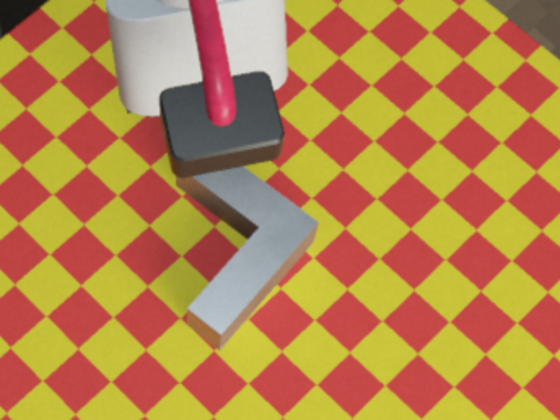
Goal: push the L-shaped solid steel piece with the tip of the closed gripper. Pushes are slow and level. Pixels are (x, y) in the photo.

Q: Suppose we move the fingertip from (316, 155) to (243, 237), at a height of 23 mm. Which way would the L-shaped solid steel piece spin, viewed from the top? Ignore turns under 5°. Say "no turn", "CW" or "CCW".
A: no turn
